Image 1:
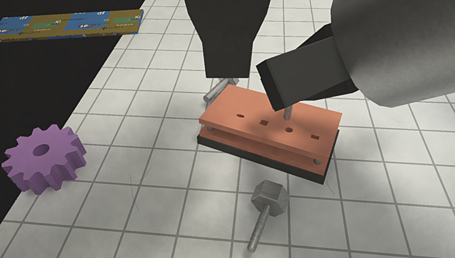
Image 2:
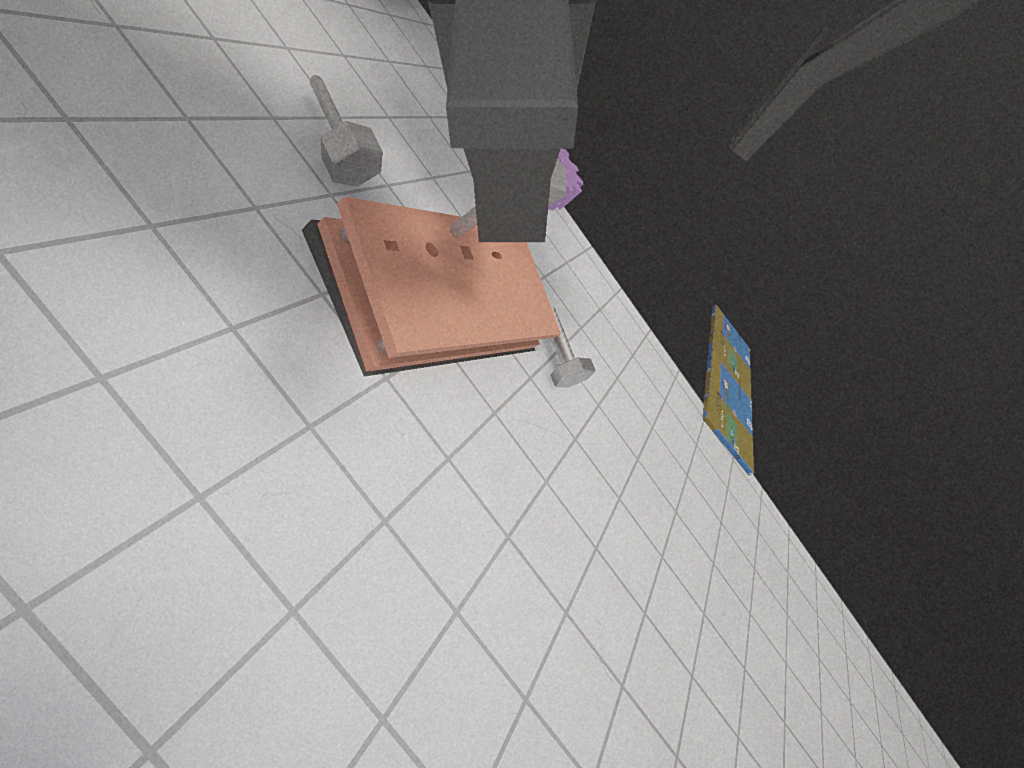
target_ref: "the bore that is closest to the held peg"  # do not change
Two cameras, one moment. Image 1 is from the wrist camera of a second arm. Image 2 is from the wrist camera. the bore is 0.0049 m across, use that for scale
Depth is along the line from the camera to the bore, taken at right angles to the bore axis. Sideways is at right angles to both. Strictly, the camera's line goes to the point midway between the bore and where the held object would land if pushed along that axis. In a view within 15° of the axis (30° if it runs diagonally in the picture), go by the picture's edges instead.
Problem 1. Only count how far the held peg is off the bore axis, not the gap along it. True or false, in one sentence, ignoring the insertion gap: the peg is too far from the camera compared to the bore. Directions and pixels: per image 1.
False, it is not too far from the camera.
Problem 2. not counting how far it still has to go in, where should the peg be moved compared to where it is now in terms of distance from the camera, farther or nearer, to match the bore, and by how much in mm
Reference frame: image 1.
farther, 0.9 mm
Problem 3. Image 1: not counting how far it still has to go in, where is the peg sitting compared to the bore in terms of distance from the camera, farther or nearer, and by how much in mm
nearer, 0.9 mm
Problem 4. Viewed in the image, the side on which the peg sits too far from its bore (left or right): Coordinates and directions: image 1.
Left
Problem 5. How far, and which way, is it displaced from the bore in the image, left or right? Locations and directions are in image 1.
2.3 mm left
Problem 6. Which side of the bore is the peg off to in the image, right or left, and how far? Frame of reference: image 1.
Left, 2.3 mm
